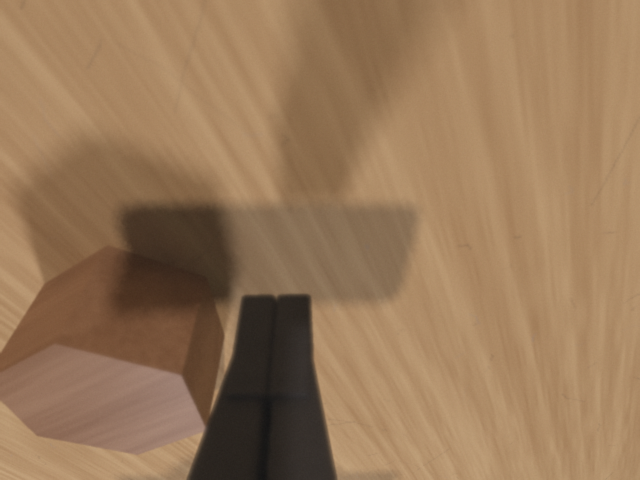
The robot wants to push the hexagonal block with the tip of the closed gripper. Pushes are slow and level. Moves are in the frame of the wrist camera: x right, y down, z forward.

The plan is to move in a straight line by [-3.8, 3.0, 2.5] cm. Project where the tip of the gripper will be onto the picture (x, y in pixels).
[154, 410]

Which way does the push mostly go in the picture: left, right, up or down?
left

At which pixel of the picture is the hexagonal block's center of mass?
[123, 354]

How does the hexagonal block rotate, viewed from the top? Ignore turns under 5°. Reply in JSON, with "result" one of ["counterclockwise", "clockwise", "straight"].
{"result": "clockwise"}

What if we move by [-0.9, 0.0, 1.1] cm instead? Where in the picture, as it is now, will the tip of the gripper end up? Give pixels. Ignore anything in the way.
[246, 315]

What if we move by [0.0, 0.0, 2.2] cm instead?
[287, 308]

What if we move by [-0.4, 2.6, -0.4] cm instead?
[261, 446]

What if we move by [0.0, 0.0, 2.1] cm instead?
[286, 308]

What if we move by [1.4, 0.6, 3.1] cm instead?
[337, 324]

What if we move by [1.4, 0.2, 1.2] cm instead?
[340, 320]

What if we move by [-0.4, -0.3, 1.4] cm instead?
[270, 299]
